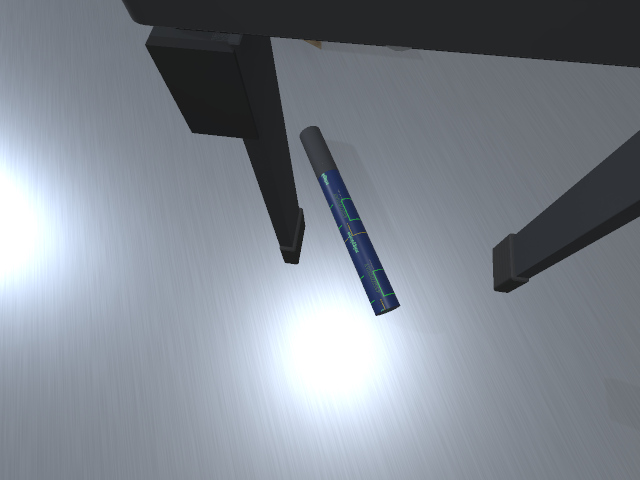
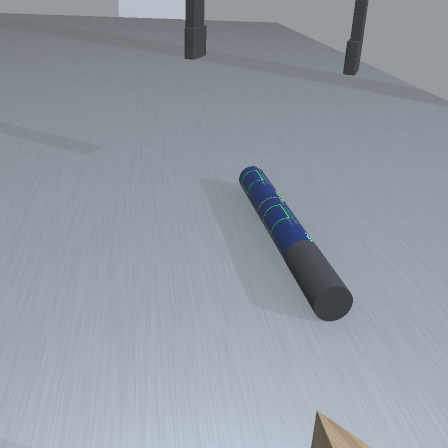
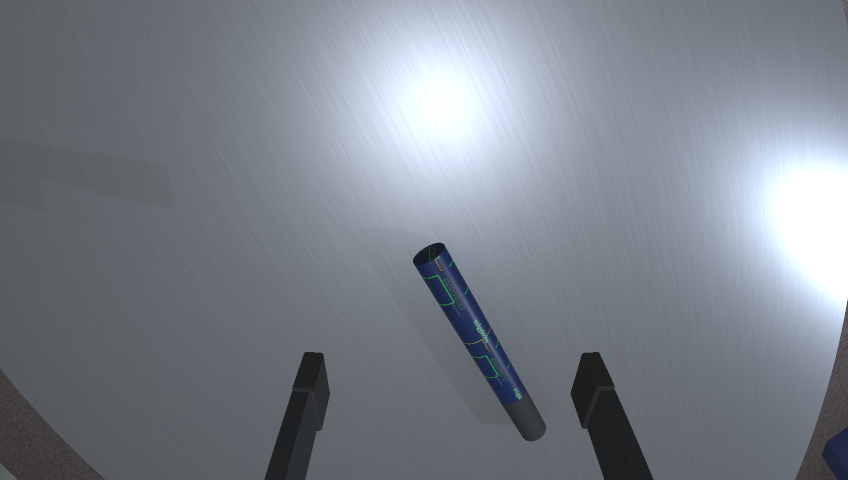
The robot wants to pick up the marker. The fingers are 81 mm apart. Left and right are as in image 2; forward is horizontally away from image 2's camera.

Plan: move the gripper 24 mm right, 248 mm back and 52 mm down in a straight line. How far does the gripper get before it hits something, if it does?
All the way
